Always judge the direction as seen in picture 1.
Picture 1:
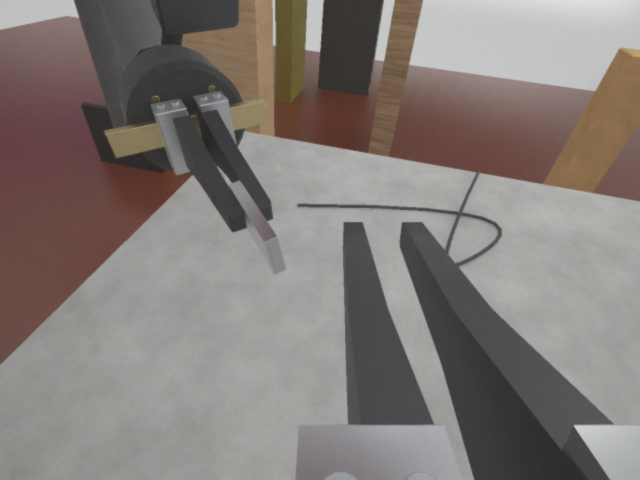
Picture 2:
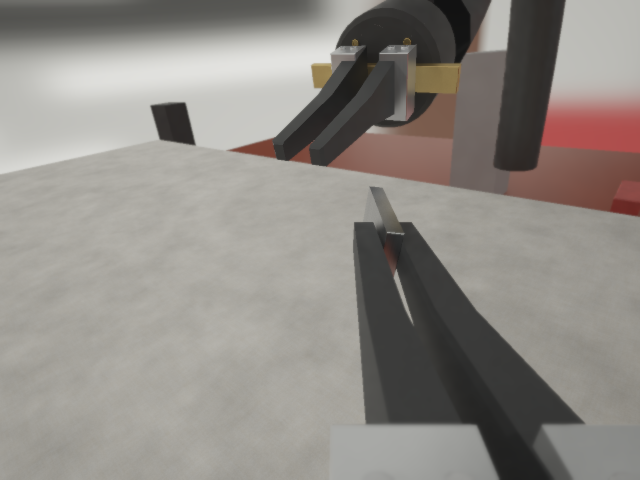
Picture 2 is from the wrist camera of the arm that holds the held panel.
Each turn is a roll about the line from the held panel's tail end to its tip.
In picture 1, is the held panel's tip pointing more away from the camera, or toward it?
Toward
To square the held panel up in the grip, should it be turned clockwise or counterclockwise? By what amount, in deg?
Clockwise, 6 degrees
